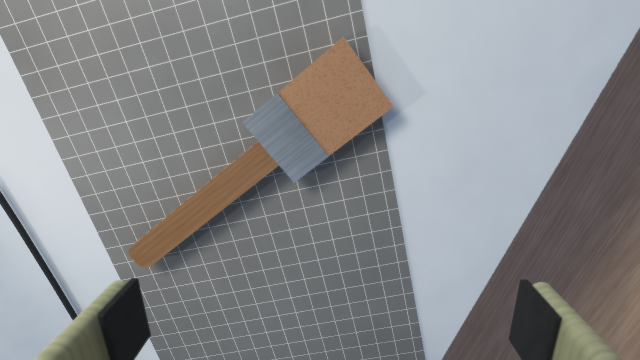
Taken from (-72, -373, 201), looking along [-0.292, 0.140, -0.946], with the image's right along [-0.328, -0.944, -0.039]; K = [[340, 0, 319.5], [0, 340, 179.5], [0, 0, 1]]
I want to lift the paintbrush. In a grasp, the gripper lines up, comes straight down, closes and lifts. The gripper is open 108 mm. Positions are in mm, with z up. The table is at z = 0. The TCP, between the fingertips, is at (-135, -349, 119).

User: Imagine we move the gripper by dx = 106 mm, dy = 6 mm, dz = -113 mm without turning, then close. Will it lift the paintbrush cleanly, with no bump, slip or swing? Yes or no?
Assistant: No

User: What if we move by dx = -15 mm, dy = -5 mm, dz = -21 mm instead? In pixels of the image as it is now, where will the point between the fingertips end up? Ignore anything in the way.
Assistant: (352, 298)

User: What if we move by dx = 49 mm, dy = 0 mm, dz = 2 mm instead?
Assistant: (260, 158)

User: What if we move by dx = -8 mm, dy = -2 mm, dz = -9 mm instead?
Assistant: (340, 306)

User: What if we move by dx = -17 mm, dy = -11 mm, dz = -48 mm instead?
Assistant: (364, 258)

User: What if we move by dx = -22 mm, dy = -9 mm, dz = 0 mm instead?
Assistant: (375, 357)

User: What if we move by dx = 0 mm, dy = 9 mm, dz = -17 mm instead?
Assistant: (302, 281)
